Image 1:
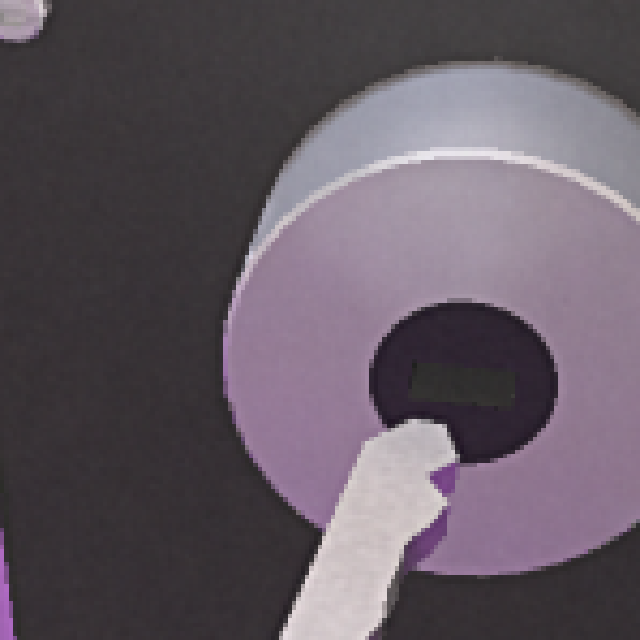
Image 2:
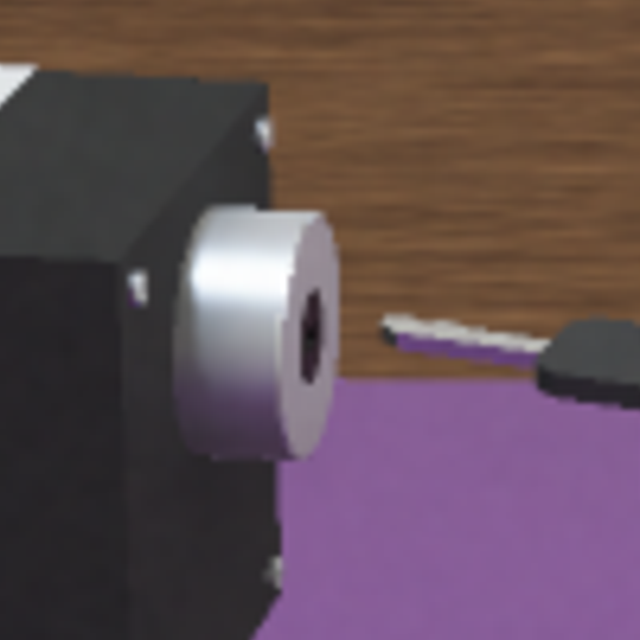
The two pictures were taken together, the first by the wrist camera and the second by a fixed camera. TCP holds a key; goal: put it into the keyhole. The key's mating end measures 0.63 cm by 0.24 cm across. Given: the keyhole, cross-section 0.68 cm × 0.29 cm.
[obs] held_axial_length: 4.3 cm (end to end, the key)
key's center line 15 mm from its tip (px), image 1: (365, 599)
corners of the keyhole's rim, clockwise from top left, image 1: (412, 361), (517, 371), (512, 408), (409, 399)
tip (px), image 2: (383, 329)
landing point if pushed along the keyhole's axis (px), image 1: (441, 352)

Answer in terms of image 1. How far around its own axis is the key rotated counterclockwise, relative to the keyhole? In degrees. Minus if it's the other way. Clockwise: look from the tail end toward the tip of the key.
0
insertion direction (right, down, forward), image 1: [0.17, -0.64, 0.75]
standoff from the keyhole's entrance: 0.0098 m

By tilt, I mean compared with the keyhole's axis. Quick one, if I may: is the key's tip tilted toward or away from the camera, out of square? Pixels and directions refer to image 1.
Toward

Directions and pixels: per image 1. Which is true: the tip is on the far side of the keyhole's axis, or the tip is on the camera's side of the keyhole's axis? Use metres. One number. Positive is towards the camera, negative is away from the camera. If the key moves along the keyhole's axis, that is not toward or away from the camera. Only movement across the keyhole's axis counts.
+0.0022

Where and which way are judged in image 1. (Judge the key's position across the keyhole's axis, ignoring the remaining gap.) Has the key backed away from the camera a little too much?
No
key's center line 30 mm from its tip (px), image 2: (606, 361)
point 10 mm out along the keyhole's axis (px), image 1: (449, 473)
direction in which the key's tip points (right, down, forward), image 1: [0.29, -0.65, 0.70]
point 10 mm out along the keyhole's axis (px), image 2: (387, 341)
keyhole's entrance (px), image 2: (311, 337)
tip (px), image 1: (427, 438)
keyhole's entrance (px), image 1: (462, 385)

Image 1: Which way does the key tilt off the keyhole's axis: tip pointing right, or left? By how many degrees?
right, 7 degrees

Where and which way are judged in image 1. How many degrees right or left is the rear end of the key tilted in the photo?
7° left.
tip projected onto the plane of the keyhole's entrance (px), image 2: (307, 324)
